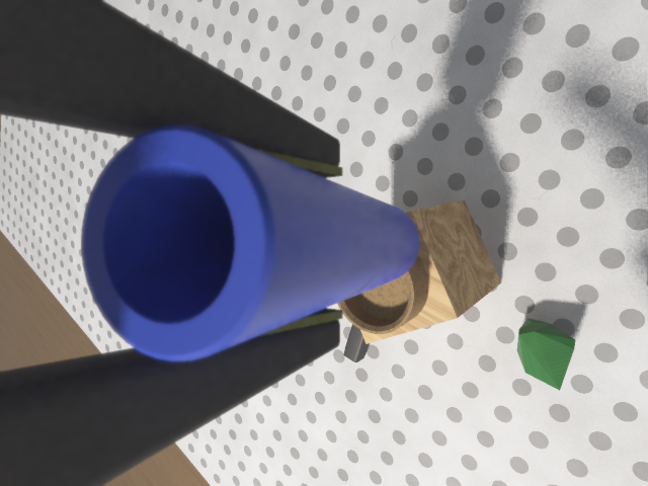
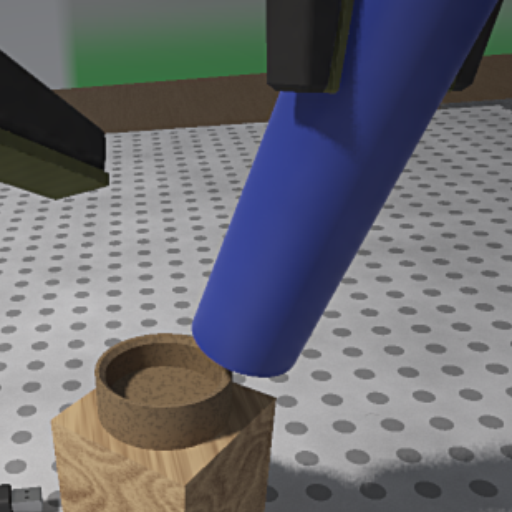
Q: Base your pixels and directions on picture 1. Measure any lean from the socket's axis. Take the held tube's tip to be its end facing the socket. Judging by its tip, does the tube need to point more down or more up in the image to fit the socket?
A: up

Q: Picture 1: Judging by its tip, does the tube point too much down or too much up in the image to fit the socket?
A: down

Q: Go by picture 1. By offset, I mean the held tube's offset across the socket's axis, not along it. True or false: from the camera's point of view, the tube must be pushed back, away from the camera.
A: True

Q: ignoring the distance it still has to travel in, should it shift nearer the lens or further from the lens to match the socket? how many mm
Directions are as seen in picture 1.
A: further from the lens, 16.8 mm

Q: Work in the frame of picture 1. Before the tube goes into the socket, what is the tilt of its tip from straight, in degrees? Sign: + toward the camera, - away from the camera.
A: -18°

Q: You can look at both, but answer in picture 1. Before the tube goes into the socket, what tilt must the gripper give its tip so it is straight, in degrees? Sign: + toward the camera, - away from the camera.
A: +18°

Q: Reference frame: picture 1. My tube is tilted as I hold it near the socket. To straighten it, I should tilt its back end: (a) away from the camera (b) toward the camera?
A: a

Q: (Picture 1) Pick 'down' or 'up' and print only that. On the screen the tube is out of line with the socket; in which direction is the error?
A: up

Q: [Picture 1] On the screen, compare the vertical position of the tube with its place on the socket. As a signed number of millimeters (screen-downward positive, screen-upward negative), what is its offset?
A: -16.4 mm

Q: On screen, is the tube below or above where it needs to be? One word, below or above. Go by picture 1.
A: above
